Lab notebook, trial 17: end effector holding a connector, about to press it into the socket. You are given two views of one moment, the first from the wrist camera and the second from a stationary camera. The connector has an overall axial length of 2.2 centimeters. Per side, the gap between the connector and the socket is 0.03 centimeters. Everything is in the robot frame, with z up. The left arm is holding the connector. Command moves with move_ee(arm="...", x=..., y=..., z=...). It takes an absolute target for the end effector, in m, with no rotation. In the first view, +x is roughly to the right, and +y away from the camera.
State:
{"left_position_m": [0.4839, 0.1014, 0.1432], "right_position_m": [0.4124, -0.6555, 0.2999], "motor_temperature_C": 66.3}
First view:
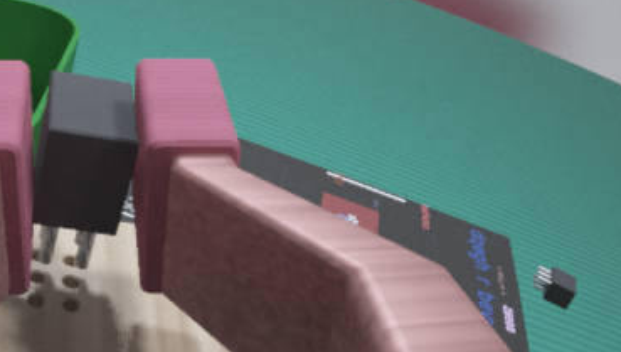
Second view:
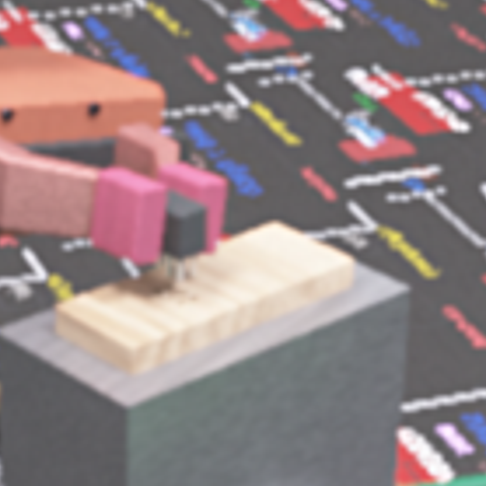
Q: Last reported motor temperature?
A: 66.3 C
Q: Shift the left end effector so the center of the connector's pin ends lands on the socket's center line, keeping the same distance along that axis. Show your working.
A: Now at [0.4839, 0.1014, 0.1432]
Move by [-0.0001, -0.0001, 0.0000]
x: 0.4839 - 0.0001 = 0.4838
y: 0.1014 - 0.0001 = 0.1013
z: 0.1432 + 0.0000 = 0.1432
=> move_ee(arm="left", x=0.4838, y=0.1013, z=0.1432)
